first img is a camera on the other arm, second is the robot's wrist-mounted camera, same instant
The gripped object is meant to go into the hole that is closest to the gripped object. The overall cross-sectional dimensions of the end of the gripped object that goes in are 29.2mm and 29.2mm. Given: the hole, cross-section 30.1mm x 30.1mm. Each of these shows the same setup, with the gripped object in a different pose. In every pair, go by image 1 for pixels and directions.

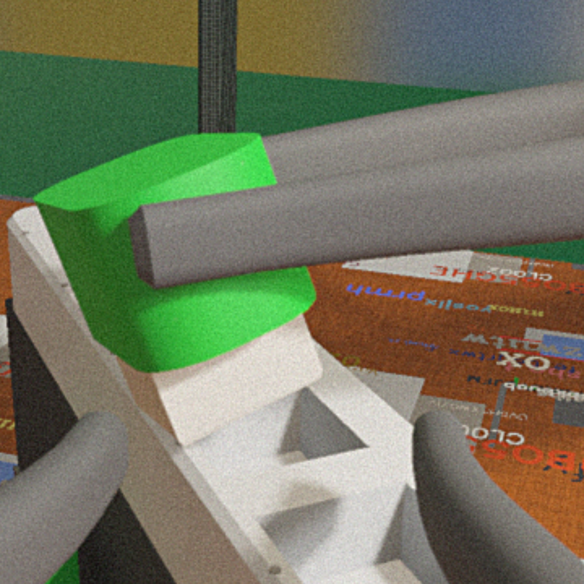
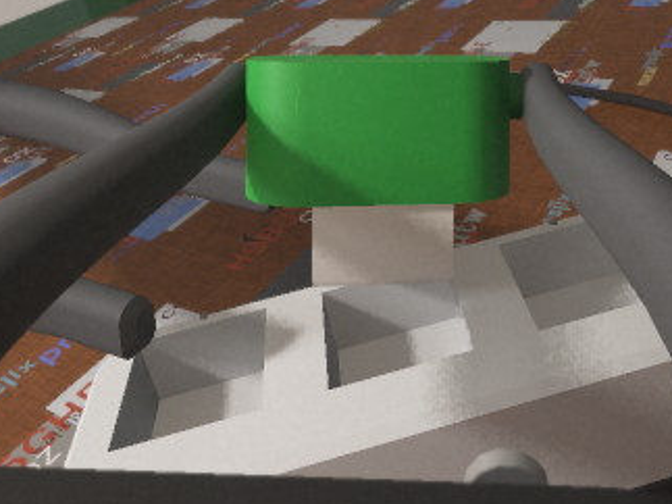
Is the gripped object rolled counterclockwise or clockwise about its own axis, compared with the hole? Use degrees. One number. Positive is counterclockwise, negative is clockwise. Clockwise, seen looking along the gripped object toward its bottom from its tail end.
0
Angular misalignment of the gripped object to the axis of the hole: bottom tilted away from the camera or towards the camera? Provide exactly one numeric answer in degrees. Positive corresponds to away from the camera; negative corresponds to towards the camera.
-6
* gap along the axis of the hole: 8.6 mm

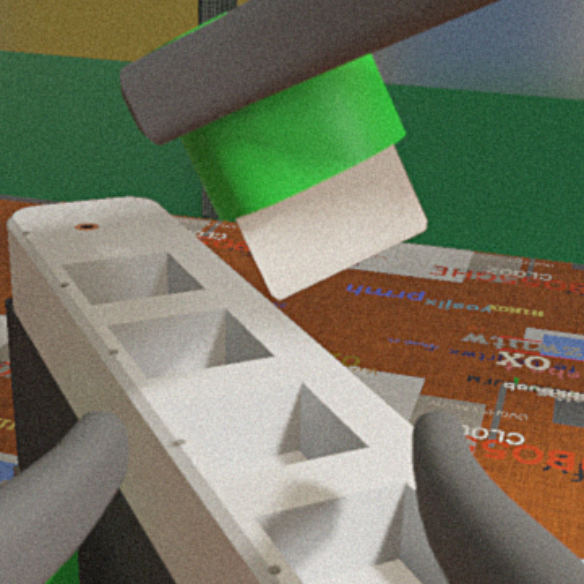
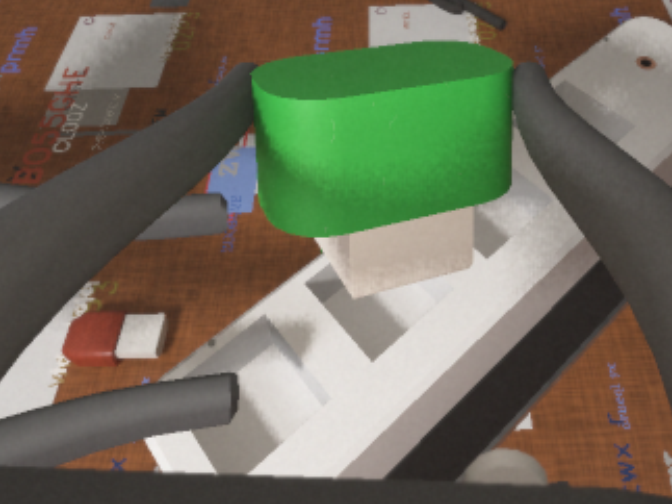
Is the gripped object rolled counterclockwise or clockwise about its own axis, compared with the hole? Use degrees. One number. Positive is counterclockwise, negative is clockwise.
-18
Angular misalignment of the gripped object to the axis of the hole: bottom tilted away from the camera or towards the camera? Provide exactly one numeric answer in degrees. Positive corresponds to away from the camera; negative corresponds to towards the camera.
-9
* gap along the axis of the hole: 36.3 mm

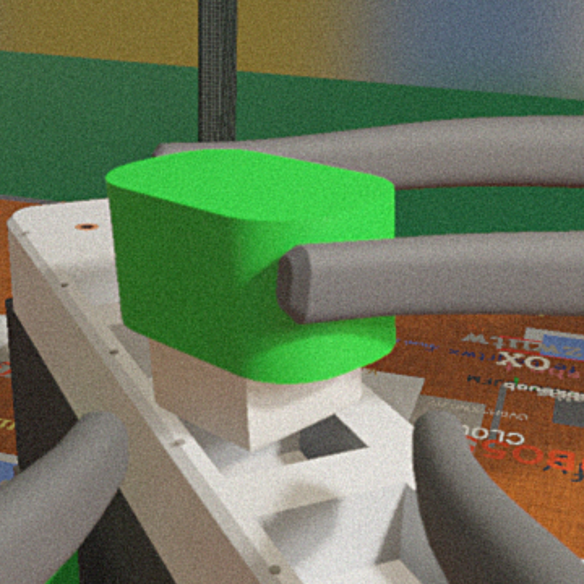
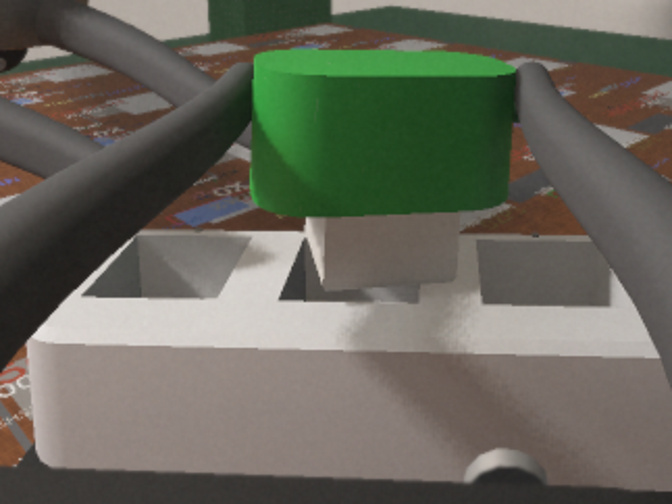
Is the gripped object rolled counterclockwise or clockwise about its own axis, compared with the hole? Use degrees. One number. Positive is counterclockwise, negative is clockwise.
+18
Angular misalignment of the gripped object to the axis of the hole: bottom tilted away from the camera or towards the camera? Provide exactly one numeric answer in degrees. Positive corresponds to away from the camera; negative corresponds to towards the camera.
-2
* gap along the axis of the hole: 2.3 mm

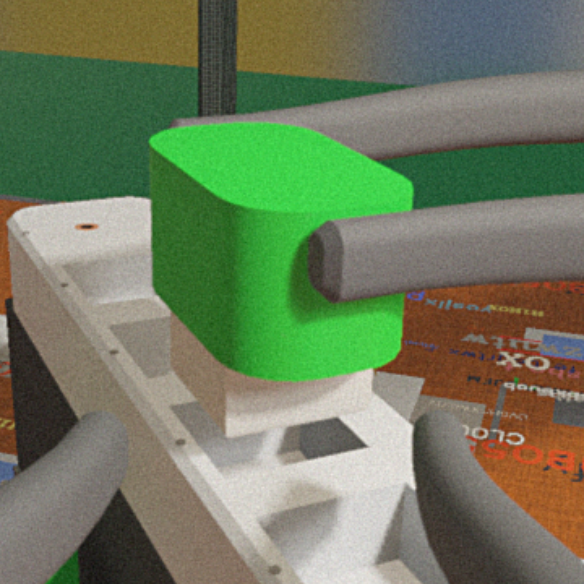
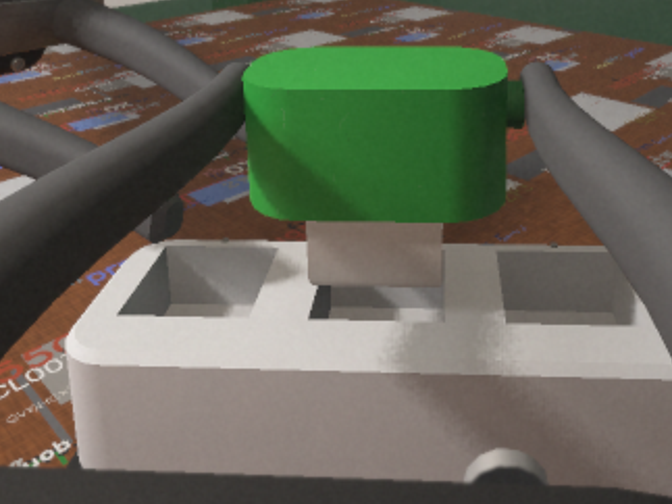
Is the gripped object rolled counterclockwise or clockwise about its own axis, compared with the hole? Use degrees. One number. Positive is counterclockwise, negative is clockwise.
0
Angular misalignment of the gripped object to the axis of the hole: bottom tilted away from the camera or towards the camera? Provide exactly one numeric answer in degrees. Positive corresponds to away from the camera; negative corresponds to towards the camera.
0
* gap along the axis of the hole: 7.5 mm
